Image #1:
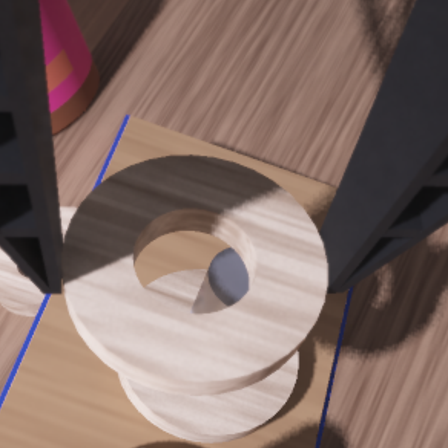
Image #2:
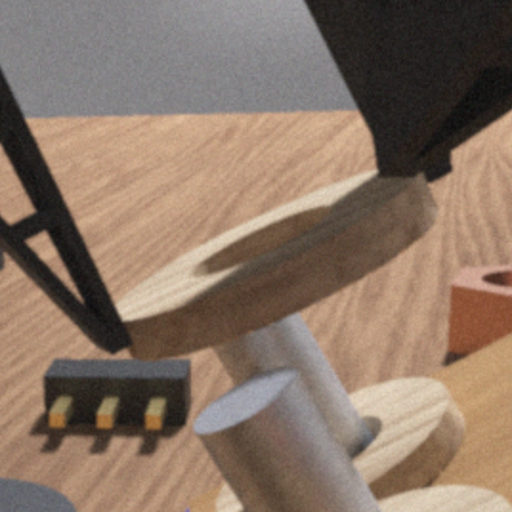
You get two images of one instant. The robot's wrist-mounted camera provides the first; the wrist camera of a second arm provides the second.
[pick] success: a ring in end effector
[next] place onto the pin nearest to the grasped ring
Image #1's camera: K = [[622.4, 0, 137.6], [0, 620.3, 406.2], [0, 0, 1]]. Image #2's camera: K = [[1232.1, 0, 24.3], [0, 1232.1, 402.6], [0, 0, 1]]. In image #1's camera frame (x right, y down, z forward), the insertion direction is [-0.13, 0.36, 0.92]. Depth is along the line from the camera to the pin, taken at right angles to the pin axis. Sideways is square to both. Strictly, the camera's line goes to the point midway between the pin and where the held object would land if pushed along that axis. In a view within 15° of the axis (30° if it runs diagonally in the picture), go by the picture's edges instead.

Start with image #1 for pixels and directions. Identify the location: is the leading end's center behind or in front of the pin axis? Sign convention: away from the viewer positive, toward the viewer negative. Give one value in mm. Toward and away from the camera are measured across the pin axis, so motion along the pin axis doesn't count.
-12.5
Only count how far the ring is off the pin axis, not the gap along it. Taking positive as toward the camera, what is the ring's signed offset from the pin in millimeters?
+12.5 mm
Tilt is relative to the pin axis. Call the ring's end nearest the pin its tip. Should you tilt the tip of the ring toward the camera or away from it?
toward
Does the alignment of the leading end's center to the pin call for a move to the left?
no
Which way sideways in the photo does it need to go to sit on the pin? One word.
right
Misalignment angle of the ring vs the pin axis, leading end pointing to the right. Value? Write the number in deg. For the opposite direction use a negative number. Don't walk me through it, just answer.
5
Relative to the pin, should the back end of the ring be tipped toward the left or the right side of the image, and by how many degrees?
Toward the right side, 5 degrees
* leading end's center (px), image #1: (190, 279)
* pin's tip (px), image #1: (246, 278)
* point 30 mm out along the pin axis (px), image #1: (301, 177)
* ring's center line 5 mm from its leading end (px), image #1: (194, 264)
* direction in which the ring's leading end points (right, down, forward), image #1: [-0.04, 0.36, 0.93]
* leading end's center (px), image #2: (278, 282)
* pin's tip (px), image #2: (244, 399)
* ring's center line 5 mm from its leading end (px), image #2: (263, 250)
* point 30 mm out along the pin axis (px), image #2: (130, 213)
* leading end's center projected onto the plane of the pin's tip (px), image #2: (311, 337)
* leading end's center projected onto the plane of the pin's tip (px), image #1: (180, 305)
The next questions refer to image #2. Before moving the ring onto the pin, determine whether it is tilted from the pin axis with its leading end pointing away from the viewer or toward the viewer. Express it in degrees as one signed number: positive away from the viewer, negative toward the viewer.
-1
